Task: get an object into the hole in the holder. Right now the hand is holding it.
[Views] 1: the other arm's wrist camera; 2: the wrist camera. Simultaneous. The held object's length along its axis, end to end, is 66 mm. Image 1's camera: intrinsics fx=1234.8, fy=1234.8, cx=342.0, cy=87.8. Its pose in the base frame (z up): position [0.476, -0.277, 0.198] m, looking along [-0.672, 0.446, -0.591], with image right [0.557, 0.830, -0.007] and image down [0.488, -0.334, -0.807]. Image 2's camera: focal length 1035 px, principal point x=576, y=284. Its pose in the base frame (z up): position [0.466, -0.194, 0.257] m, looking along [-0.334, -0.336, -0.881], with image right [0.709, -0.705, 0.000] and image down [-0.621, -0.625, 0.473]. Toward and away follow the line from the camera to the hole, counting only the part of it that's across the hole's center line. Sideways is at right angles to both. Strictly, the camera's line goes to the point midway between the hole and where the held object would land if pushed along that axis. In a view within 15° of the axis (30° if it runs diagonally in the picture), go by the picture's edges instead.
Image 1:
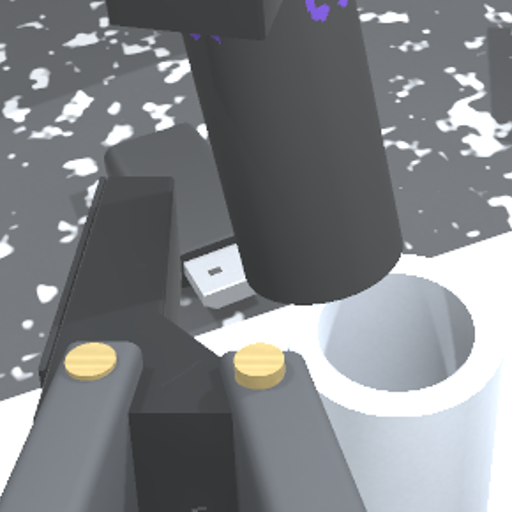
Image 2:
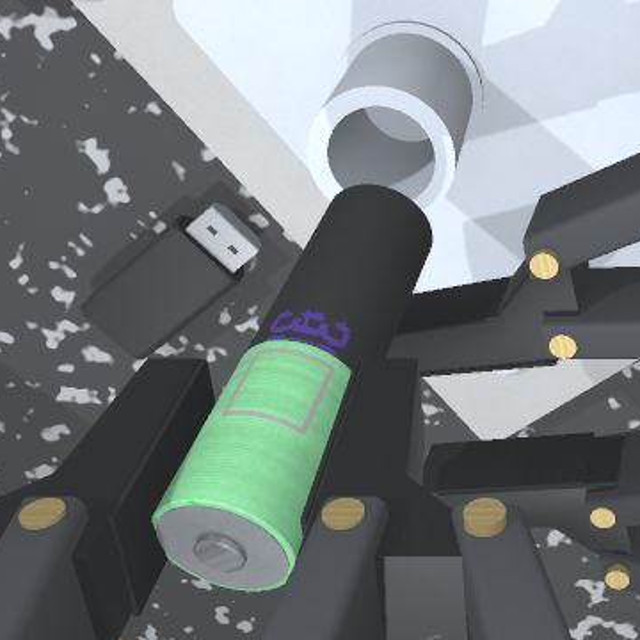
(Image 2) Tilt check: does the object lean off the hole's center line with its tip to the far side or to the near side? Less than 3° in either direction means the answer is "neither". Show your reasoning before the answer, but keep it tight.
If it were straight, the object would be seen about 27° from end-on
It's seen about 42° from end-on
Its back end leans 42 - 27 = 15° to the far side, so its tip points to the near side
So: near side
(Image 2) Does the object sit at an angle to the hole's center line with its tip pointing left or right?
right
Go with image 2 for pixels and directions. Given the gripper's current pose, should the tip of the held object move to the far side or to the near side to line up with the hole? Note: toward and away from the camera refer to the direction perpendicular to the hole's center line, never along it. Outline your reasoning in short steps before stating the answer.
Image 2: tip at x=380, y=227, hole at x=381, y=157
Image 1: tip at x=324, y=259, hole at x=395, y=329
Let g be the gap along the axis, d the offset away from image 2's camera, and s the offset to the right in image 2
s ≈ 4.4 mm
In image 2 it looks 10.7 mm out along the axis: 0.4 g + 0.92 d - 0.03 s = 10.7
In image 1 it looks 7.5 mm out along the axis: 0.68 g + 0.4 d - 0.61 s = 7.5
Solving: g = 10.8 mm, d = 7.1 mm
So: near side
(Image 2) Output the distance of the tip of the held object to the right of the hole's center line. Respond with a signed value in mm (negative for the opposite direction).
+4.4
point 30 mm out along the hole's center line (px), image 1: x=401, y=130
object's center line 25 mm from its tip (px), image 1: x=279, y=61
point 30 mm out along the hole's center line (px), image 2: x=347, y=231
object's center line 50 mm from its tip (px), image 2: x=268, y=454
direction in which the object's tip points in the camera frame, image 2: [0.15, -0.64, 0.75]
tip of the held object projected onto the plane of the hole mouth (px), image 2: x=390, y=201
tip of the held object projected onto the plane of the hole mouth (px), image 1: x=325, y=325
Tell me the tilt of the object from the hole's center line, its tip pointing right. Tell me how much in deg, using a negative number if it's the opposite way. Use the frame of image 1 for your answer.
+10
